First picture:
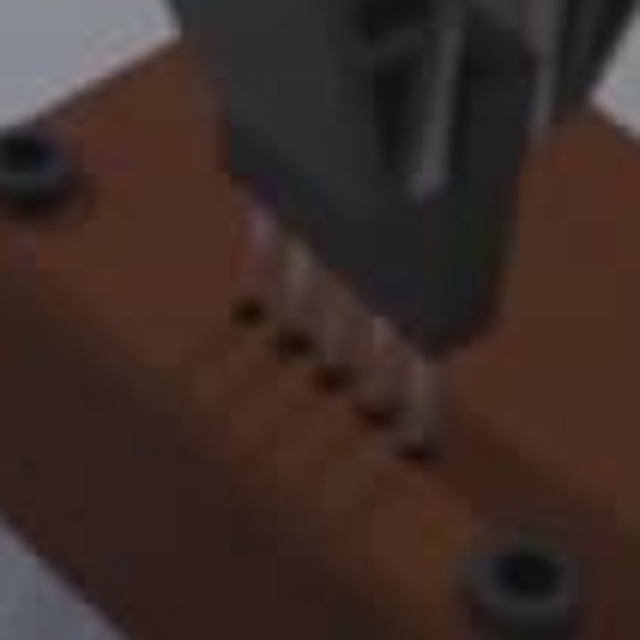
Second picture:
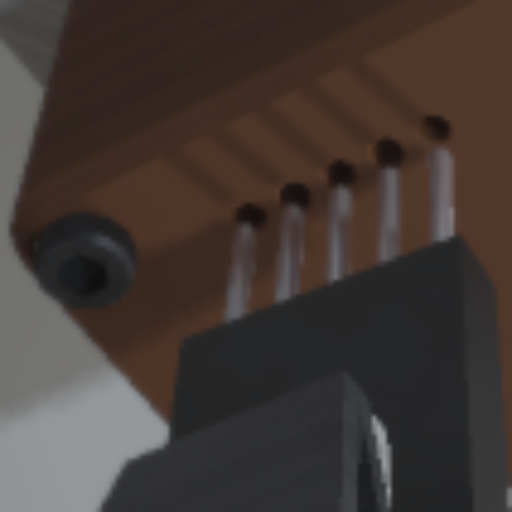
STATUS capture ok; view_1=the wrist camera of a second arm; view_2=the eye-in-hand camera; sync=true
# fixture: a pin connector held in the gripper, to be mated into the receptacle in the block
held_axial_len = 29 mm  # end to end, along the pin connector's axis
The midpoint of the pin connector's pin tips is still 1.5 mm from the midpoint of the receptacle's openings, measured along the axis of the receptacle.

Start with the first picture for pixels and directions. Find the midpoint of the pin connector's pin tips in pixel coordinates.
x=336, y=360

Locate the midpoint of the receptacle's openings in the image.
x=331, y=379

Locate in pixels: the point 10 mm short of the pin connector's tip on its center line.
x=351, y=238

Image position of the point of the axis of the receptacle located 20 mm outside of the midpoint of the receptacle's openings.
x=362, y=126

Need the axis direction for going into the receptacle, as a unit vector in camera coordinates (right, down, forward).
[0.01, 0.70, 0.71]

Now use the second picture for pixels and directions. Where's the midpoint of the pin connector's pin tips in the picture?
x=341, y=195

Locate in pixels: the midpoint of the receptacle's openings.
x=340, y=175

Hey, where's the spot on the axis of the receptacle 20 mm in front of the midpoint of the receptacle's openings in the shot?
x=329, y=444

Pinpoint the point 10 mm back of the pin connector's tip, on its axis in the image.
x=336, y=321

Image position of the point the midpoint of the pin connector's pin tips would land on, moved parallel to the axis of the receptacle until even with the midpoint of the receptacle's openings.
x=341, y=177

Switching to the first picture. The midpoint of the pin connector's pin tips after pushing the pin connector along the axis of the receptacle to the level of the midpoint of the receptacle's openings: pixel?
x=334, y=378

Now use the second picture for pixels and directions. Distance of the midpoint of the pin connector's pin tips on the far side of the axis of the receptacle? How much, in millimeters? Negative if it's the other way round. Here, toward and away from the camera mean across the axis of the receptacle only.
0.2

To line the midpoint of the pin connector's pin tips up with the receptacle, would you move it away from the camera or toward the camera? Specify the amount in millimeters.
0.2 mm toward

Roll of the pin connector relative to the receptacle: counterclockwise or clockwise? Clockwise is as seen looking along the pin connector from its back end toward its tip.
clockwise

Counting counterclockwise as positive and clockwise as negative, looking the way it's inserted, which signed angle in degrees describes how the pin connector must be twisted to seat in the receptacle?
4°
